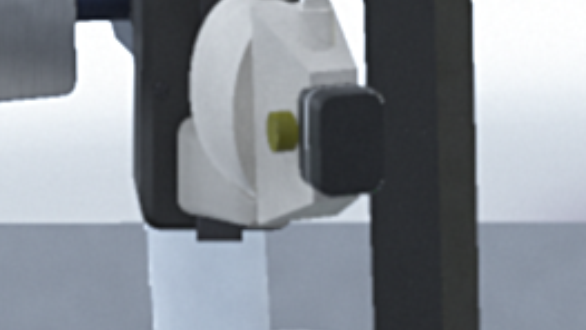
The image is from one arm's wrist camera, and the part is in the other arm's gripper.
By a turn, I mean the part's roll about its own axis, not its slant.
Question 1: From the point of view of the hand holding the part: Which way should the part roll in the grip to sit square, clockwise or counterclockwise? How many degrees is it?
3° counterclockwise
